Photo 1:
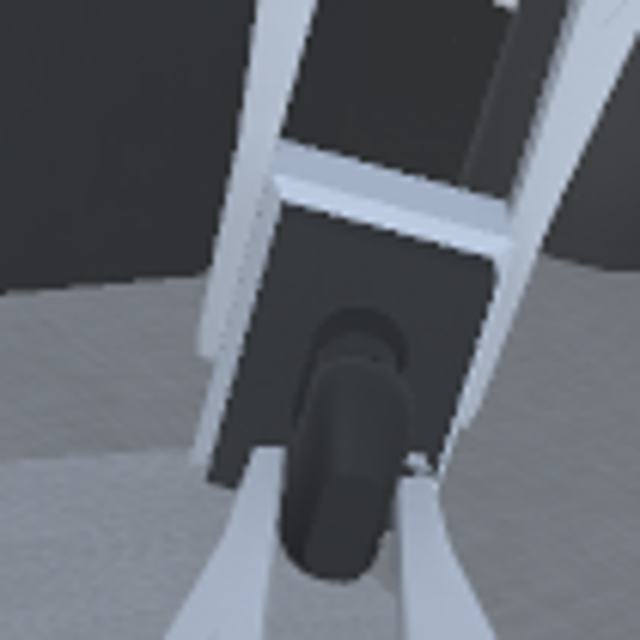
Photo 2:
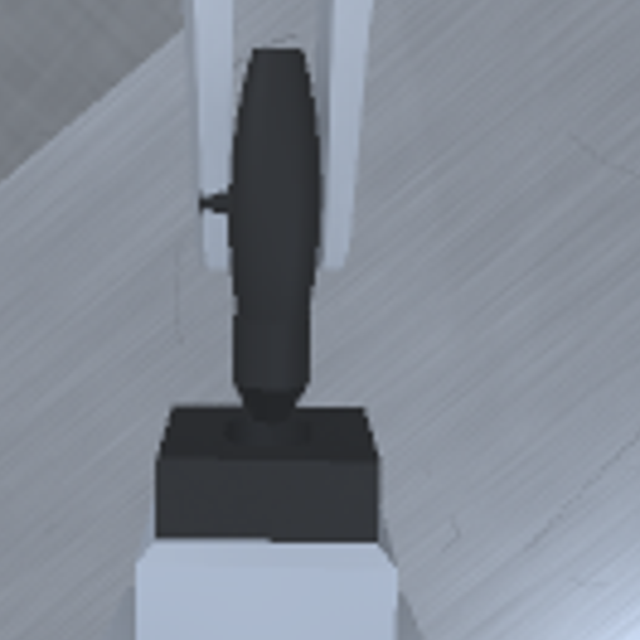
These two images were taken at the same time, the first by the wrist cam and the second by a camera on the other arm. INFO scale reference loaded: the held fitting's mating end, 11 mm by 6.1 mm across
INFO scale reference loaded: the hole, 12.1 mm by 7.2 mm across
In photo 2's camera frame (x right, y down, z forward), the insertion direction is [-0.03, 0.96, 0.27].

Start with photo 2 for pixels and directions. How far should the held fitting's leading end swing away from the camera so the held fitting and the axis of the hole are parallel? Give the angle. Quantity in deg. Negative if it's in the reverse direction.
0

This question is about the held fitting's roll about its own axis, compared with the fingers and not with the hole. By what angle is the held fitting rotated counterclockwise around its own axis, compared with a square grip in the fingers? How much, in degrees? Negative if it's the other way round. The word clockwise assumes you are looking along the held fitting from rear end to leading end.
-13

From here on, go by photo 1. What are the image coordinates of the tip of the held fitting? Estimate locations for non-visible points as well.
[347, 389]

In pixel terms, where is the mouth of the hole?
[349, 382]

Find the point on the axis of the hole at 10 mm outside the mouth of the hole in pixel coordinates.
[348, 423]

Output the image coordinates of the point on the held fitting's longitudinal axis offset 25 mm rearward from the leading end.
[344, 507]

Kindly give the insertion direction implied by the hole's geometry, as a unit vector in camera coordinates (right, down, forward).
[0.02, -0.32, 0.95]

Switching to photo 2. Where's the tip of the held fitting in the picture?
[269, 416]

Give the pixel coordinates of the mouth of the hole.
[268, 431]

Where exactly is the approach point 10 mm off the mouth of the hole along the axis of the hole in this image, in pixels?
[271, 308]

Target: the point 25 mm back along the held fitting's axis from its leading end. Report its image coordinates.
[277, 98]

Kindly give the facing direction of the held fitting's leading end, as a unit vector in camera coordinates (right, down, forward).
[-0.03, 0.96, 0.27]

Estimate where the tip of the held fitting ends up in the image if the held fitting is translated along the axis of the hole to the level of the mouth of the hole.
[269, 430]

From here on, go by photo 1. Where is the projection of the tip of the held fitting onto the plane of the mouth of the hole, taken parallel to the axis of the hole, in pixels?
[348, 385]

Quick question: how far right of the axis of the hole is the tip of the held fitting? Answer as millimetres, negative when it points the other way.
0
